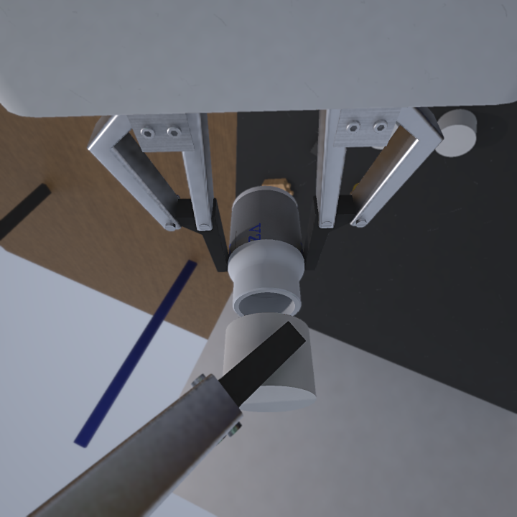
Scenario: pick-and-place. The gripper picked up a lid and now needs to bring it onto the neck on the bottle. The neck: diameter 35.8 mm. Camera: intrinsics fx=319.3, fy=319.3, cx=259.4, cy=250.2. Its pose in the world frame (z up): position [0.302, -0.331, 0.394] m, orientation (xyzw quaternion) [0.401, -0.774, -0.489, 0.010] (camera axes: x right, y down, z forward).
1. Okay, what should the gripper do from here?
It's lined up and straight, so guide it straight on.
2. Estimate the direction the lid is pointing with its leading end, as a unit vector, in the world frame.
[0.21, 0.33, -0.92]
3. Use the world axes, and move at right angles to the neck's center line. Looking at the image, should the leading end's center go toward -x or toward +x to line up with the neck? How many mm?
0.0 mm
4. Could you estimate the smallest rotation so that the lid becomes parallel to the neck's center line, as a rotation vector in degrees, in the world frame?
[0, 0, 0]
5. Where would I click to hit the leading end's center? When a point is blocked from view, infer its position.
[267, 332]
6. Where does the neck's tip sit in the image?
[266, 307]
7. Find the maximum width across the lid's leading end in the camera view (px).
83
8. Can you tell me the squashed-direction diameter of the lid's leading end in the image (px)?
37
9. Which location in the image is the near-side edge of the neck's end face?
[266, 289]
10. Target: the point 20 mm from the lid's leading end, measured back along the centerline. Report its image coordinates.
[268, 373]
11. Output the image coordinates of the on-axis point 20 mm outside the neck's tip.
[267, 344]
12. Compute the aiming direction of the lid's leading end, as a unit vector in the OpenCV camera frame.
[0.00, -0.77, 0.64]
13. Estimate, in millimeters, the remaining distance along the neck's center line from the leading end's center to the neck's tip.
13.8 mm
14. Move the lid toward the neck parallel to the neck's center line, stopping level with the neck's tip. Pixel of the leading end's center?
[266, 307]
